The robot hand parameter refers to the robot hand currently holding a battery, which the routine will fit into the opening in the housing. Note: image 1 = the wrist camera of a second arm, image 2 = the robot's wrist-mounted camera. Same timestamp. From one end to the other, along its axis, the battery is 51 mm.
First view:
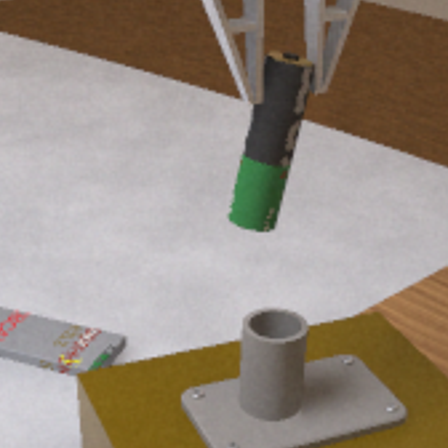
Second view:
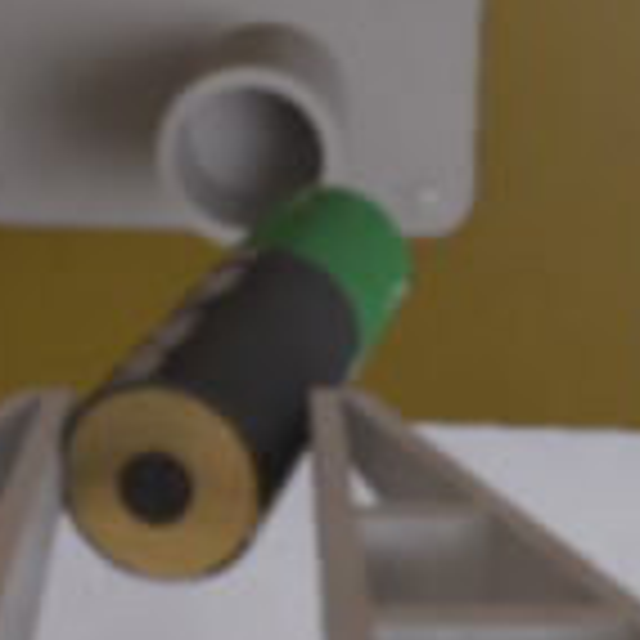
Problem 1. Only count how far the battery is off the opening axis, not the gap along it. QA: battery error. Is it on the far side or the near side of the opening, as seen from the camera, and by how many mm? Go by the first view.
Near side, 4.6 mm
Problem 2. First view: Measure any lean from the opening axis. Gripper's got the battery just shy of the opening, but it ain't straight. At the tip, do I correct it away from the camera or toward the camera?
Away
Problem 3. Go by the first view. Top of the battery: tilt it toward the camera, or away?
Toward
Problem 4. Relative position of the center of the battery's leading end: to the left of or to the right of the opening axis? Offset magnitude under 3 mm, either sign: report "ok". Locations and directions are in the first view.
left
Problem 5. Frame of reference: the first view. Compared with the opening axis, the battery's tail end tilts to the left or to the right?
right
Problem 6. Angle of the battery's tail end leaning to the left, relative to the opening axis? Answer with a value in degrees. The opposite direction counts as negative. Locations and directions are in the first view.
-10
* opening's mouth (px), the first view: [275, 324]
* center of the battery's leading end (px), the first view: [251, 222]
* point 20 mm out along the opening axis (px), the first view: [278, 268]
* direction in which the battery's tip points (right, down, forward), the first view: [-0.22, 0.86, 0.46]
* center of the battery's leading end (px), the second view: [330, 260]
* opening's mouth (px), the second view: [249, 158]
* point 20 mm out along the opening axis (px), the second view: [235, 207]
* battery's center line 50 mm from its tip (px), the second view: [158, 484]
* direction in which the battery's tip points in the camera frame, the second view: [0.26, -0.20, 0.95]
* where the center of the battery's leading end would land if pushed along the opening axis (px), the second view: [339, 159]
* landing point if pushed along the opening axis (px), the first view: [246, 330]
